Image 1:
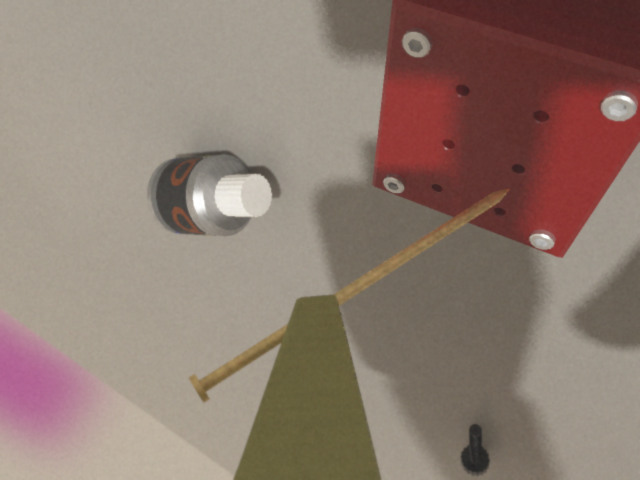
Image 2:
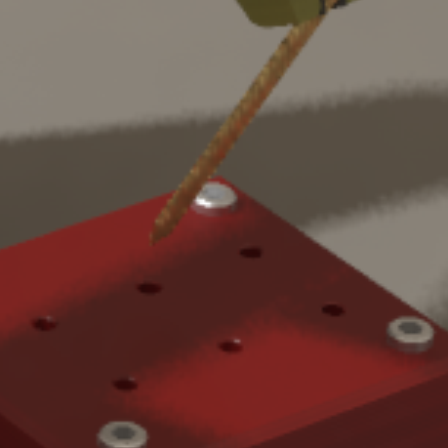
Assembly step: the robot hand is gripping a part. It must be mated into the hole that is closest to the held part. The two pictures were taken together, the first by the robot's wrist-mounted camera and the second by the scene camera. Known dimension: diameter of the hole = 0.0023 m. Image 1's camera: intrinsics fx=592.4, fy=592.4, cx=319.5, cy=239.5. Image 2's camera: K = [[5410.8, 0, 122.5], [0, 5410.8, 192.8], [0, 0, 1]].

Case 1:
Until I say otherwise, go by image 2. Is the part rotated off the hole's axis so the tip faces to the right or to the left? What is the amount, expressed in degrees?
20.5 deg left
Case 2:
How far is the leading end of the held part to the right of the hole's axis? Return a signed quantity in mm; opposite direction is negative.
-0.1
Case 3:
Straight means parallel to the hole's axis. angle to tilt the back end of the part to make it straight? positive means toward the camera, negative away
-21.5°
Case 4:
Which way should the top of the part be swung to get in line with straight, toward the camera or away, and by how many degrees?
Away from the camera, 21.5°
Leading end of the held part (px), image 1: (509, 188)
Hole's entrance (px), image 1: (518, 169)
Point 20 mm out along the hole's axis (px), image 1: (483, 255)
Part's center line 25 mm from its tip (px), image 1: (395, 261)
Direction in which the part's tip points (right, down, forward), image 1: [0.83, -0.50, 0.26]
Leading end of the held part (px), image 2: (150, 244)
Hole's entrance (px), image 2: (148, 286)
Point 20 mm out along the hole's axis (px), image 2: (161, 113)
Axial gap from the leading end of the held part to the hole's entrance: 5.2 mm
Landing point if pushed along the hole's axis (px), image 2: (147, 288)
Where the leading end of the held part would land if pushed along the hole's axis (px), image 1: (517, 168)
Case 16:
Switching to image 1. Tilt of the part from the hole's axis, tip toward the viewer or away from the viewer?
Toward
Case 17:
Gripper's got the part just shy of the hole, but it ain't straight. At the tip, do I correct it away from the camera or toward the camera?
Away
